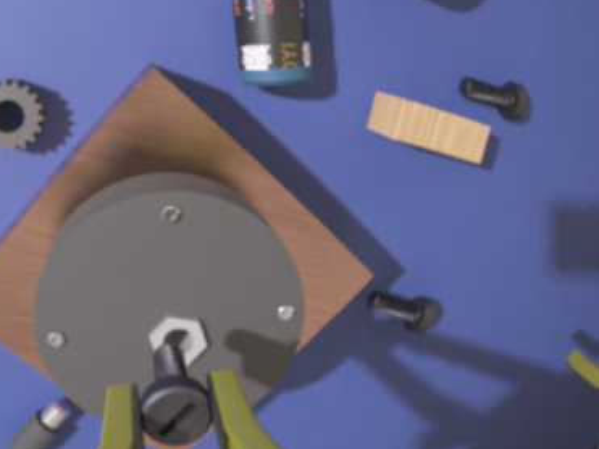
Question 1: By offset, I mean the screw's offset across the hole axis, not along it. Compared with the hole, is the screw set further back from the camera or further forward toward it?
Further forward
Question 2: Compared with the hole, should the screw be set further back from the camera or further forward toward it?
Further back
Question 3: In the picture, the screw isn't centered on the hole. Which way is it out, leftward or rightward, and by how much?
Leftward, 4.0 mm
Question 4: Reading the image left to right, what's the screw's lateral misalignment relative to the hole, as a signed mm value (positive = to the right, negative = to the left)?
-4.0 mm
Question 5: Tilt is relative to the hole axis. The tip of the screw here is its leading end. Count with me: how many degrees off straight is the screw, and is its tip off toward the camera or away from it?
3 degrees, away from the camera.
